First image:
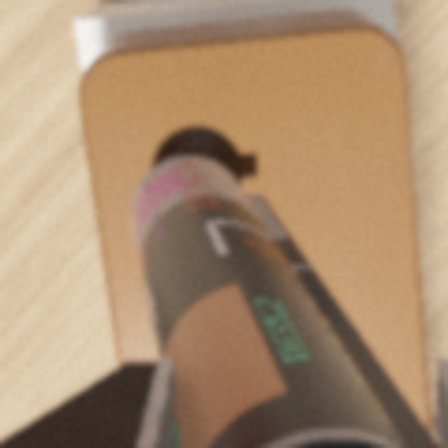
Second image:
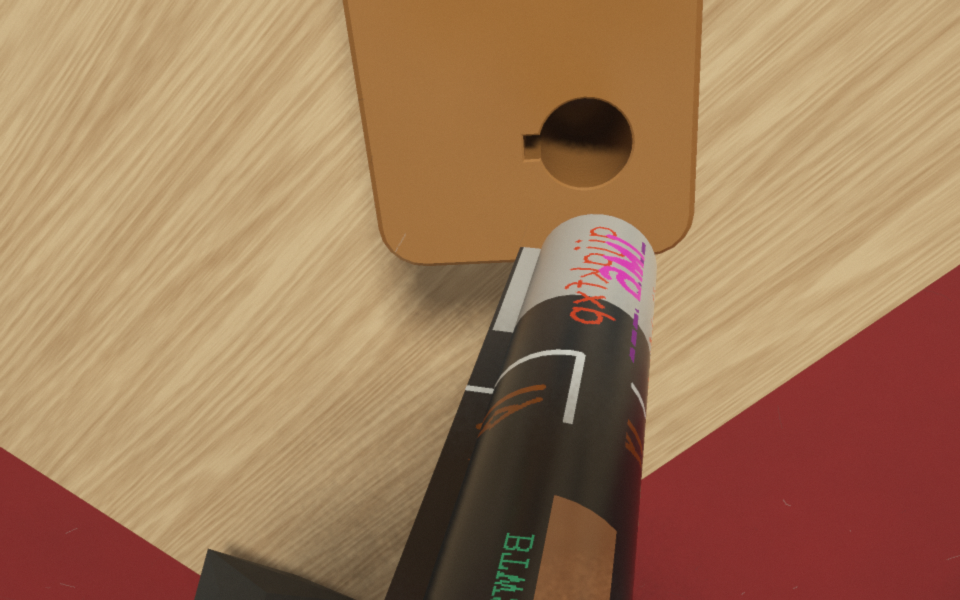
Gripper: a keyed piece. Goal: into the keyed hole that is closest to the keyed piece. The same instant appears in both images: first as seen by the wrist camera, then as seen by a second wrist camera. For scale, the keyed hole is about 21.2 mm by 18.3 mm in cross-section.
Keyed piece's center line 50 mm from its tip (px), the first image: (235, 329)
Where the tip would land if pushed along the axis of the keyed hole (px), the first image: (195, 150)
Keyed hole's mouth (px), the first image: (197, 170)
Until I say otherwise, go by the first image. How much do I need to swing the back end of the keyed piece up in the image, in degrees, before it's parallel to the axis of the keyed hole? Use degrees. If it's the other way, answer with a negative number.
0
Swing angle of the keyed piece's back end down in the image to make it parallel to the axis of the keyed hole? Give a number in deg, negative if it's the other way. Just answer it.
0
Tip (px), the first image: (187, 212)
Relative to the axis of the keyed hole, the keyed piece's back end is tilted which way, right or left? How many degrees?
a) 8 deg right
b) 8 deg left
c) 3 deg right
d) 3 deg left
a
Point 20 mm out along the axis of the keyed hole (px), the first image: (194, 196)
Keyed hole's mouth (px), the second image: (585, 144)
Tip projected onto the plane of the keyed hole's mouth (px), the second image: (585, 164)
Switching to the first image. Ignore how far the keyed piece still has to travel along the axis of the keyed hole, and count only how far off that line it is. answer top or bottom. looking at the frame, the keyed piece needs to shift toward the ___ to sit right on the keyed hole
bottom
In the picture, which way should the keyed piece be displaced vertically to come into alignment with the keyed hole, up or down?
Down
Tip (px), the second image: (596, 268)
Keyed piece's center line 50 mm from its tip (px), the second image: (551, 491)
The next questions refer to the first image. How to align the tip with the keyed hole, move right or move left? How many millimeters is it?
Right, 0.3 mm
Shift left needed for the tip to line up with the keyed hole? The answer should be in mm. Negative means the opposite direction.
-0.3
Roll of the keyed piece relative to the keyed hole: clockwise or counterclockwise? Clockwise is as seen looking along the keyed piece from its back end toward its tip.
Clockwise
